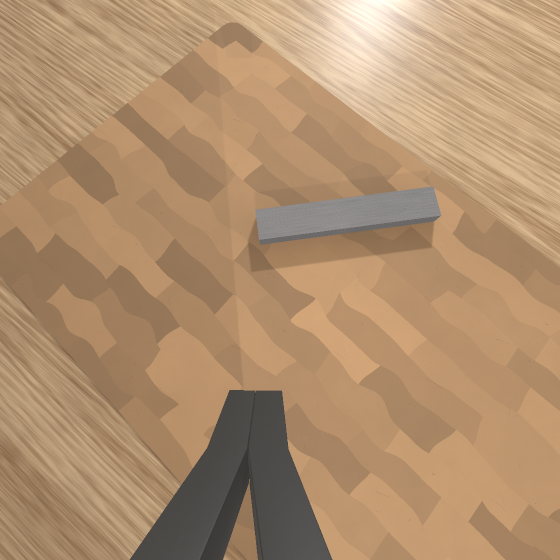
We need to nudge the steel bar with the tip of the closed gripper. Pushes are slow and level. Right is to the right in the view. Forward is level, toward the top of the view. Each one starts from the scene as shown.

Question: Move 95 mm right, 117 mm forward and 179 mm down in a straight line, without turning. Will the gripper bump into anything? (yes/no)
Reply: yes

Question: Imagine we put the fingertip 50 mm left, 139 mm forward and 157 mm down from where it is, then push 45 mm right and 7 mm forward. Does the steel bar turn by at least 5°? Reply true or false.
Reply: false

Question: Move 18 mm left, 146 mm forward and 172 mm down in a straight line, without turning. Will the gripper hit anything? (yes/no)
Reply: yes

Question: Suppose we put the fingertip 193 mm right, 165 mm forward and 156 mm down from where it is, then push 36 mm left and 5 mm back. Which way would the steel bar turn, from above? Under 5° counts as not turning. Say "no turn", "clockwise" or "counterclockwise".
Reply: no turn

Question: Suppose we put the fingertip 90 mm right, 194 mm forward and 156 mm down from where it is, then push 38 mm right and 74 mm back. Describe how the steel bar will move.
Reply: It slides, and turns clockwise by about 35° (seen from above).

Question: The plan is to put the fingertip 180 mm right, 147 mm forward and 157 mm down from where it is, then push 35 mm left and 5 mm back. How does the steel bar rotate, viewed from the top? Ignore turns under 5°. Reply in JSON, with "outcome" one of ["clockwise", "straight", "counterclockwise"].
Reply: {"outcome": "straight"}

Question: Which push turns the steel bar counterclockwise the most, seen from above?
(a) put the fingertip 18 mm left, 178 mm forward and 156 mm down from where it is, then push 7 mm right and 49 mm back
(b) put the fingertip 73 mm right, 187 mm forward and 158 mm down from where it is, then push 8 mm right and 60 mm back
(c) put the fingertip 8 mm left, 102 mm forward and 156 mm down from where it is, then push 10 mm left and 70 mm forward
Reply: (a)
